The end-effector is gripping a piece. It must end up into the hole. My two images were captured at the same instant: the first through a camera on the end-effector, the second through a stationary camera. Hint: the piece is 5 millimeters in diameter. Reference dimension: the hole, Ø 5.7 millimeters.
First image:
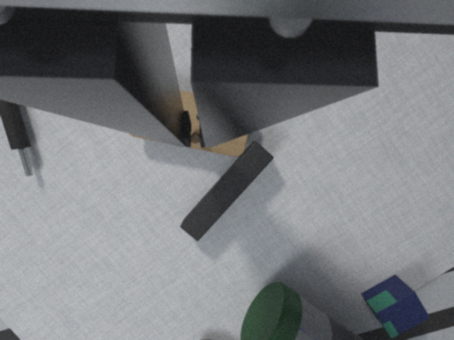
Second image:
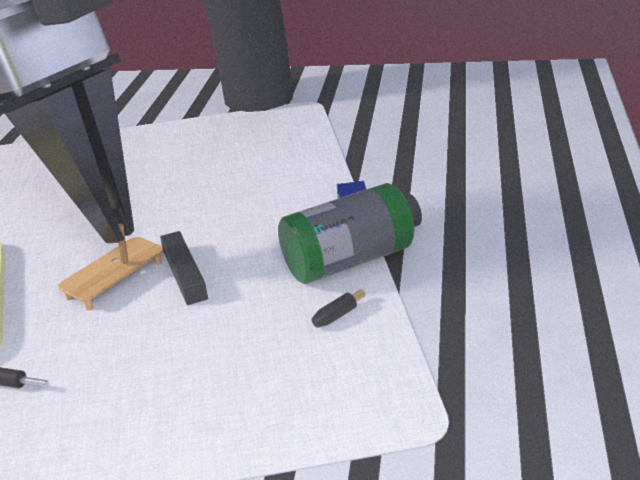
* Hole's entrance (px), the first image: (200, 116)
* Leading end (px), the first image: (197, 133)
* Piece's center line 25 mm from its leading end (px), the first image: (195, 137)
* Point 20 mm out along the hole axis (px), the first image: (196, 115)
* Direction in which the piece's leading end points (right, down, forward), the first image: [-0.06, -0.23, 0.97]
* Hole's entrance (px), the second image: (115, 259)
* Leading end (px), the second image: (124, 262)
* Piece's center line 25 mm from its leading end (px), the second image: (120, 230)
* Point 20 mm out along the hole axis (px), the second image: (109, 235)
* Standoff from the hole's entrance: 1.6 mm
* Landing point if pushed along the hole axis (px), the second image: (125, 264)
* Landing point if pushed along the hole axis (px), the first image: (198, 133)
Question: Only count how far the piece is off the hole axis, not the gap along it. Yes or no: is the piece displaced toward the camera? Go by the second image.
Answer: Yes
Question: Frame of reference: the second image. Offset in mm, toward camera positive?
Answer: 8.2 mm
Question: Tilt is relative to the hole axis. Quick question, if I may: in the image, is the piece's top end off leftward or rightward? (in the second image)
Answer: It is off 5° rightward.
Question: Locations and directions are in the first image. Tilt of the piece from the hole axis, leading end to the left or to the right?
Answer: Left
